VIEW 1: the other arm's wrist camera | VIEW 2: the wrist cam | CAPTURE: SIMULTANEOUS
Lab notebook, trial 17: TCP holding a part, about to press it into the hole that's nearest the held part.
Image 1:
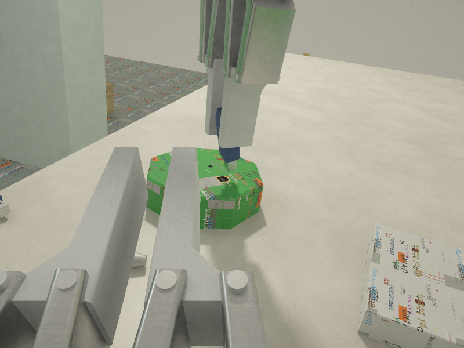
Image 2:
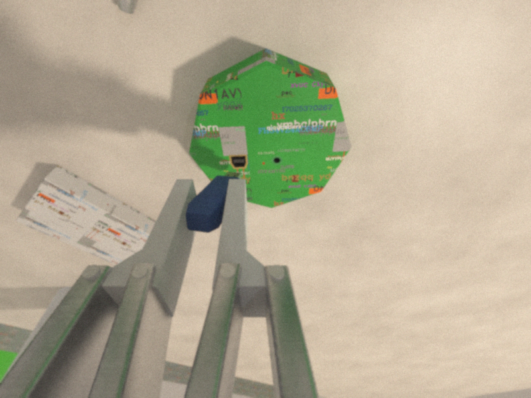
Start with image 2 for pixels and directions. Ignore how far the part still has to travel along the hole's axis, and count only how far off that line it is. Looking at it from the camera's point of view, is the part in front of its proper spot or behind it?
behind

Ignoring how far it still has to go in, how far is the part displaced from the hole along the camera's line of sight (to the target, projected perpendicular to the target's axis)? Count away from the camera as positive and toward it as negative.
+5 mm

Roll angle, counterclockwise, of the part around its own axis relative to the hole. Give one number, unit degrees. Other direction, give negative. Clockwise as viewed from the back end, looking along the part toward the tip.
-3

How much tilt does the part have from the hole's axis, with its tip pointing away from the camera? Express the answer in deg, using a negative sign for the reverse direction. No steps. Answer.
15

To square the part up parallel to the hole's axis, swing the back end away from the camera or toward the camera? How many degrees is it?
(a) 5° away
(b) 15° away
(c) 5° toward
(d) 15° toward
b

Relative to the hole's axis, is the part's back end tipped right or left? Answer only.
left

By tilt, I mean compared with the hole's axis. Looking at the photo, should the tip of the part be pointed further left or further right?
It should be pointed further left.
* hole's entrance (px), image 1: (223, 179)
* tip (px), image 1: (230, 168)
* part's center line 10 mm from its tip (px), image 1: (230, 158)
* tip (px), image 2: (234, 177)
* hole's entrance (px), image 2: (238, 161)
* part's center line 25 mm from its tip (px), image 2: (220, 195)
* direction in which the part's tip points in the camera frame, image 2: [0.19, -0.43, 0.89]
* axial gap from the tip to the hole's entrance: 10 mm
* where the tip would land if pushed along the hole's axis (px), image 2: (236, 168)
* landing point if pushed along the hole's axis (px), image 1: (229, 179)

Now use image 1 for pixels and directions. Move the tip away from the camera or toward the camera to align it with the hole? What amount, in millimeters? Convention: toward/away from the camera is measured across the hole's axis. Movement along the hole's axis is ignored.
0 mm
